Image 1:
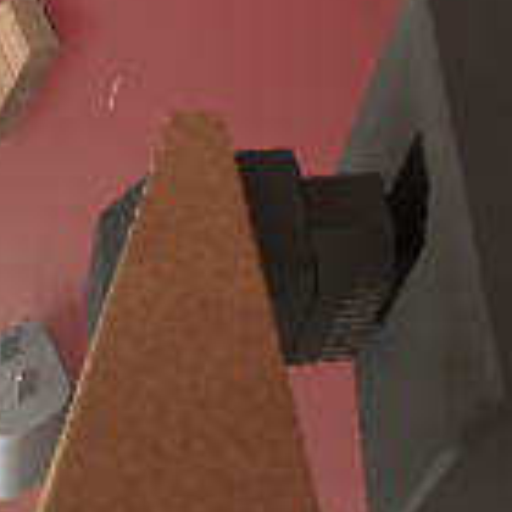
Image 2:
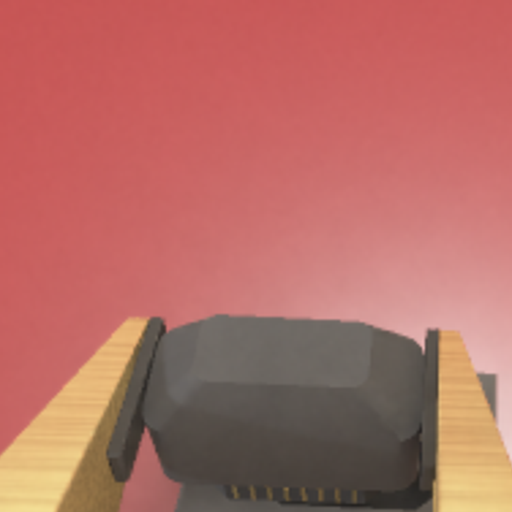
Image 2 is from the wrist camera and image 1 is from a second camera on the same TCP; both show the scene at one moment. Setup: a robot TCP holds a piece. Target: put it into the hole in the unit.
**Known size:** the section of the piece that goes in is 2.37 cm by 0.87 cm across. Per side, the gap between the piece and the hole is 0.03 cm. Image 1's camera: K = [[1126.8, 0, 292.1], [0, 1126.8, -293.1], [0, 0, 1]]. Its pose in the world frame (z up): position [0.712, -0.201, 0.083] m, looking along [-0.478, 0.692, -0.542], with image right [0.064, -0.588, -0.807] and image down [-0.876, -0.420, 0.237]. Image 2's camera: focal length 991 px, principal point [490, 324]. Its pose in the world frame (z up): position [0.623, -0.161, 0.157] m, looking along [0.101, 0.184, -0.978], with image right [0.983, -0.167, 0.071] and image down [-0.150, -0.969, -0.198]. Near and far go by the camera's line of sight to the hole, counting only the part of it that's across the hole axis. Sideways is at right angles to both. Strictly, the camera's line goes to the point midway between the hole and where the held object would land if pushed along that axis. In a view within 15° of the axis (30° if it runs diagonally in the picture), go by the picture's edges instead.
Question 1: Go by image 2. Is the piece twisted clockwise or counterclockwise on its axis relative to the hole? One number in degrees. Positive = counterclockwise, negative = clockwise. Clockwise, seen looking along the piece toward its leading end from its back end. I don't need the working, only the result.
1
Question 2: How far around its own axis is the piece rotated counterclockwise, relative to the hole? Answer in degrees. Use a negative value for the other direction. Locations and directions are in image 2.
1
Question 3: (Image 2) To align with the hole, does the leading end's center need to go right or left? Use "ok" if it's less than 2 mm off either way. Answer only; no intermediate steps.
Right
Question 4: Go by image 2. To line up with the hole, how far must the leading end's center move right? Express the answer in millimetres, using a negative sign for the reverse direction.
6
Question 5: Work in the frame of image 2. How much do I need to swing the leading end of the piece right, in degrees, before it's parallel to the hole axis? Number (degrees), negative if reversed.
0
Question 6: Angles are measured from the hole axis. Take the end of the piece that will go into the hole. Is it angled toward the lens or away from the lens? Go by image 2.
Away from the lens
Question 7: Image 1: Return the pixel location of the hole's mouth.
[395, 239]
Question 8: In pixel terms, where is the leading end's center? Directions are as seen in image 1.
[363, 276]
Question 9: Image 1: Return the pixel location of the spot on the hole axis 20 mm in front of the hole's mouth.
[188, 234]
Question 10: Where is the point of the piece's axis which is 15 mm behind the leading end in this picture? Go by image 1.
[214, 289]
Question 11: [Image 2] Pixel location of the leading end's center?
[300, 470]
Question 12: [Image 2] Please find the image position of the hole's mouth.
[351, 476]
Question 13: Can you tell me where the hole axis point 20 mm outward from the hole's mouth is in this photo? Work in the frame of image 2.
[348, 377]
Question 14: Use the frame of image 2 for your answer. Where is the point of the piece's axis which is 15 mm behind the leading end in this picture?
[291, 408]
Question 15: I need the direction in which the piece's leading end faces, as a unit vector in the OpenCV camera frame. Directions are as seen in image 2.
[-0.09, 0.59, 0.80]
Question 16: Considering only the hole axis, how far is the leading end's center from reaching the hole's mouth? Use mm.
2 mm
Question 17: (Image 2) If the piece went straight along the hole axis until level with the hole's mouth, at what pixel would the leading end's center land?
[301, 478]
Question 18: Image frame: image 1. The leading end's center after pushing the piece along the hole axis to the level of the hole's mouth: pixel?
[380, 276]
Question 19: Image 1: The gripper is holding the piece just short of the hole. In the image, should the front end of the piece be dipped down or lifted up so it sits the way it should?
down
